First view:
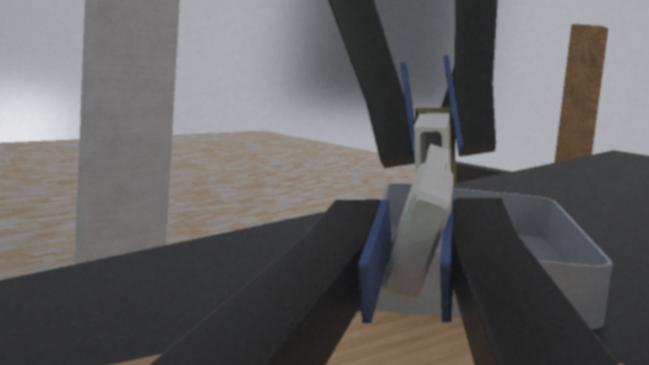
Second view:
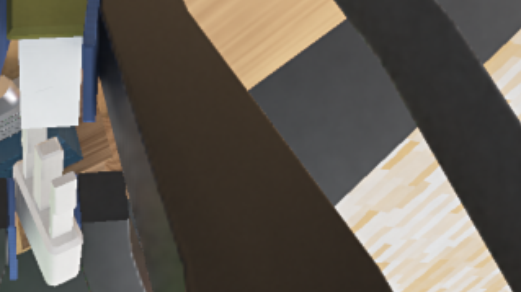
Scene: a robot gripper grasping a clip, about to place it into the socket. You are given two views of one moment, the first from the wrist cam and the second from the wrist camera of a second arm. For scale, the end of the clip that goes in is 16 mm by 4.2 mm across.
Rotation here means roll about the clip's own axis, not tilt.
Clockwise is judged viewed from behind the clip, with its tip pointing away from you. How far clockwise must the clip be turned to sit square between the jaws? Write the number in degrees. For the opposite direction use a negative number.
-21
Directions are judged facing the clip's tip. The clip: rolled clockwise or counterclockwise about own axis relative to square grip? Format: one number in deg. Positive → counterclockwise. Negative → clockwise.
21
